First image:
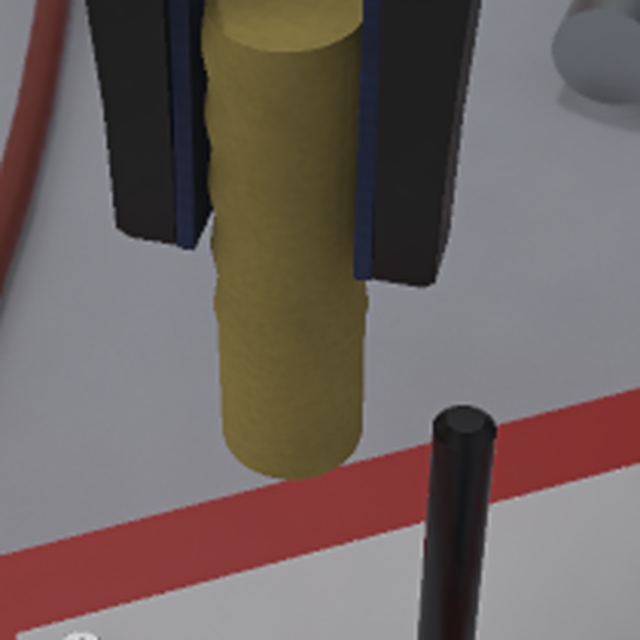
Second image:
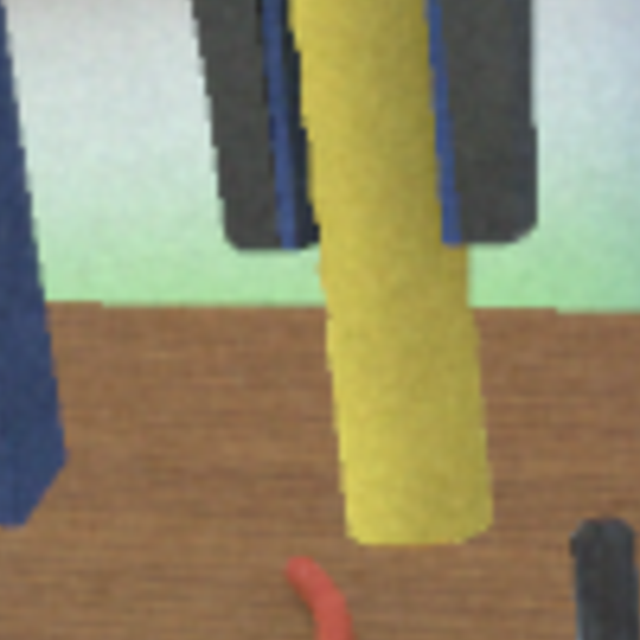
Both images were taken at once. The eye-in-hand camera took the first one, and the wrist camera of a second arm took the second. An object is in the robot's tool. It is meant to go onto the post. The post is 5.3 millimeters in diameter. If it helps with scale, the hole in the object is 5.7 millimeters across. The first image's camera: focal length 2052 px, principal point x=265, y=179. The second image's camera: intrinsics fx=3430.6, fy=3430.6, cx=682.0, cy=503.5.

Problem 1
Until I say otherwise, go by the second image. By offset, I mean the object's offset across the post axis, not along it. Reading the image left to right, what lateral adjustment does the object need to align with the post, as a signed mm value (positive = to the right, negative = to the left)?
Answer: +14.4 mm
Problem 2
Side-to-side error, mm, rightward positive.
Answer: -14.4 mm
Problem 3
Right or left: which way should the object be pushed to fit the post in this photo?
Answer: It should be pushed to the right.
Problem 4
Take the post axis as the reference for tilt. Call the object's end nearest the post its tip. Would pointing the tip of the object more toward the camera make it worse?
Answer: No
